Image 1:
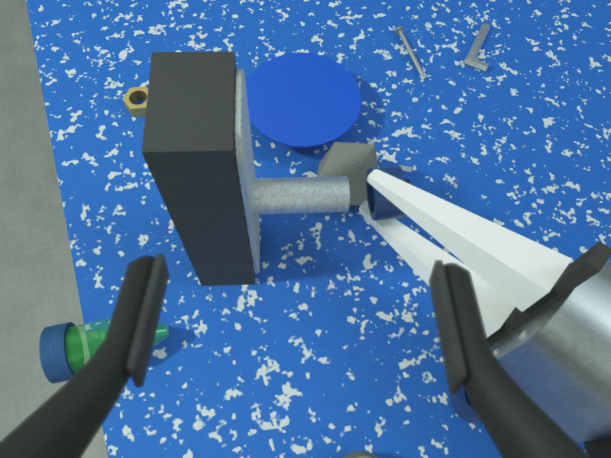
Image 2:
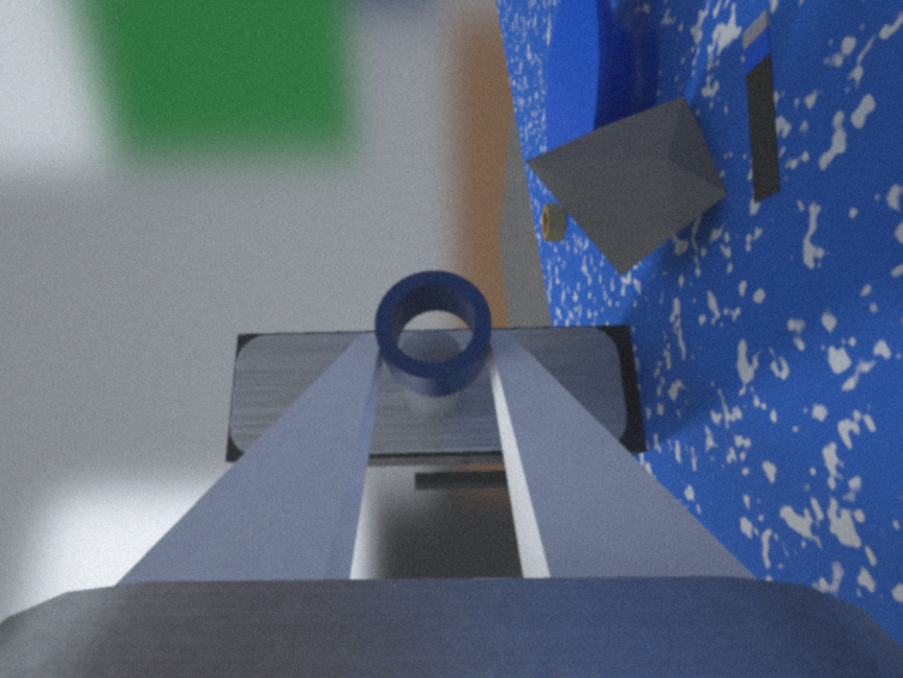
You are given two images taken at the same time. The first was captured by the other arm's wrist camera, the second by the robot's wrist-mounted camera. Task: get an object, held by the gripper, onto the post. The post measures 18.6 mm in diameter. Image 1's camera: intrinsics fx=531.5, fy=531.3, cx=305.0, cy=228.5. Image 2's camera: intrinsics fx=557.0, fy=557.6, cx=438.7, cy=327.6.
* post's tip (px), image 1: (347, 194)
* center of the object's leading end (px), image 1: (370, 194)
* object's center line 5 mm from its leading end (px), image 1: (380, 193)
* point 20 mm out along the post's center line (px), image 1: (385, 193)
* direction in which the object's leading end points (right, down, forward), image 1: [-0.99, 0.10, -0.04]
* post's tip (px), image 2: (430, 360)
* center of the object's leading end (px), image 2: (436, 345)
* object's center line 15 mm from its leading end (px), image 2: (433, 323)
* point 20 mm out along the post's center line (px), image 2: (429, 338)
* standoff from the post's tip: 0.0126 m
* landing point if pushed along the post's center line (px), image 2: (436, 358)
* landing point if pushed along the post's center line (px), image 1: (347, 195)

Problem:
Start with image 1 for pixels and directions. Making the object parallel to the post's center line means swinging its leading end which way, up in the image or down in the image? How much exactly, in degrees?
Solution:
up, 4 degrees

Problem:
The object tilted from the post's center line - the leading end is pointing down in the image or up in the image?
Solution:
down

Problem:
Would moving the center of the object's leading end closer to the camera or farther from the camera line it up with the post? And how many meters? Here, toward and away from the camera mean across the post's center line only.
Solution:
closer, 0.0017 m
